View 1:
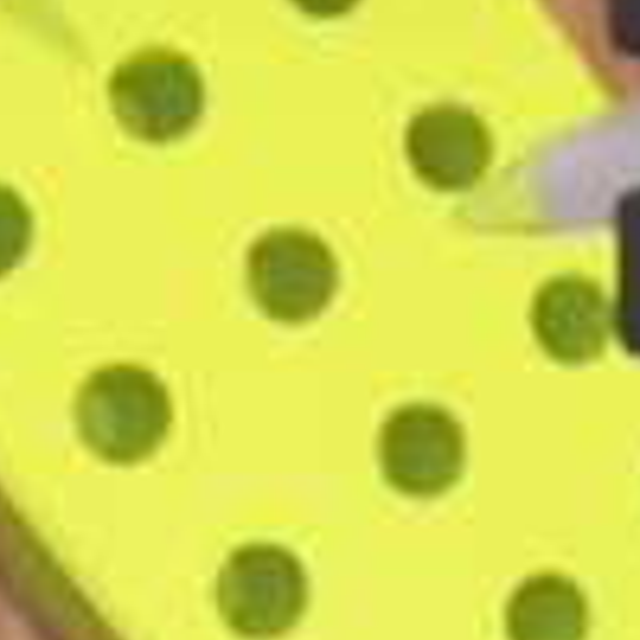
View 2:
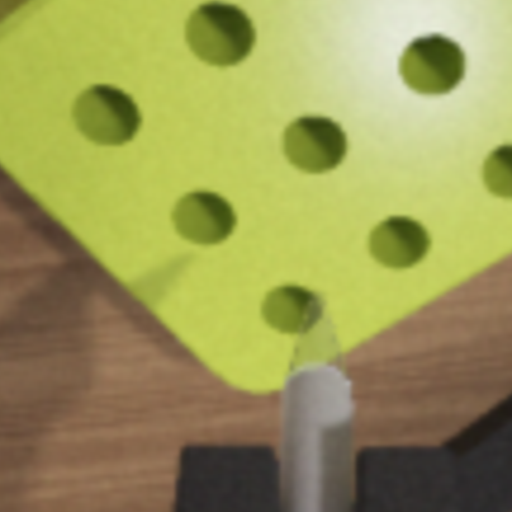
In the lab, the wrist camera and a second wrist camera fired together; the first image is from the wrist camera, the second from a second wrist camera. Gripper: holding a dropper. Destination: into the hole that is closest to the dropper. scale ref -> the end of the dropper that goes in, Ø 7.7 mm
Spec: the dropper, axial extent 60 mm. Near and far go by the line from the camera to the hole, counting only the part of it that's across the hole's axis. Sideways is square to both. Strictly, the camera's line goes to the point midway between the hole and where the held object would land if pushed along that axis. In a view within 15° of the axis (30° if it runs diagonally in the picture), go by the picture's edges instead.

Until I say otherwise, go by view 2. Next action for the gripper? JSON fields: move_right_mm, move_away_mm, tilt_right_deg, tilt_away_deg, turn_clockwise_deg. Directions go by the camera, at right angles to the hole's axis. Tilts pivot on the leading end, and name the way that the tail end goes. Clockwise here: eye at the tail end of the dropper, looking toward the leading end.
{"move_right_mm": -0.5, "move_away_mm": -0.3, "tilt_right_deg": 0, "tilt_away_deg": 0, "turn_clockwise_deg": 0}
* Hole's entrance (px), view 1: [291, 274]
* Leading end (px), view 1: [456, 221]
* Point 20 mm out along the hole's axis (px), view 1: [377, 243]
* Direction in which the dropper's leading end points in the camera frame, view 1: [-0.46, 0.00, 0.89]
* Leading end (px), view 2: [317, 294]
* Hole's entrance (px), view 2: [314, 144]
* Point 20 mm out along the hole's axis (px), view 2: [313, 221]
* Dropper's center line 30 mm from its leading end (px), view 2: [316, 451]
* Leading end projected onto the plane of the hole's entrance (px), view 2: [318, 146]
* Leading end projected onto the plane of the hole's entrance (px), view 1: [287, 280]
